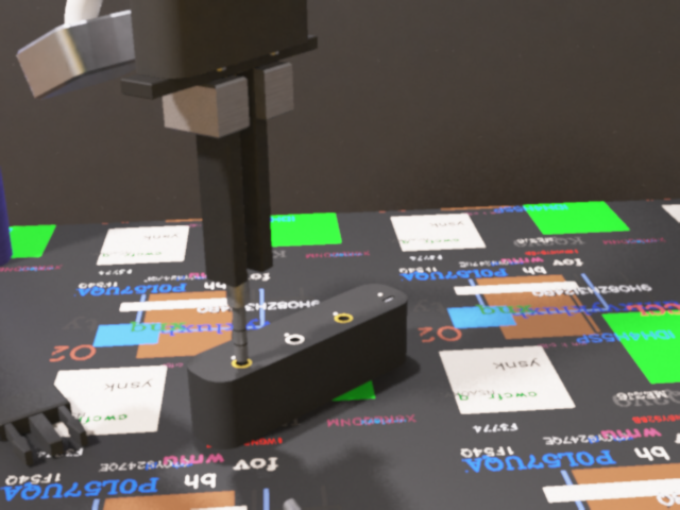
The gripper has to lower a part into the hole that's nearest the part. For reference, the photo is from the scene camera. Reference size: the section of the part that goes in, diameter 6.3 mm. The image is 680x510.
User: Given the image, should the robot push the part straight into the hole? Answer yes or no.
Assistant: Yes. It's lined up and straight, so push it straight in.
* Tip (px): (241, 360)
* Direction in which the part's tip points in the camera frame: [0.01, 0.92, 0.40]
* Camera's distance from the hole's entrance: 46.9 cm
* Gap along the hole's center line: 1.4 mm
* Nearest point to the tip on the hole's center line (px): (241, 360)
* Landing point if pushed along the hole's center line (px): (241, 362)
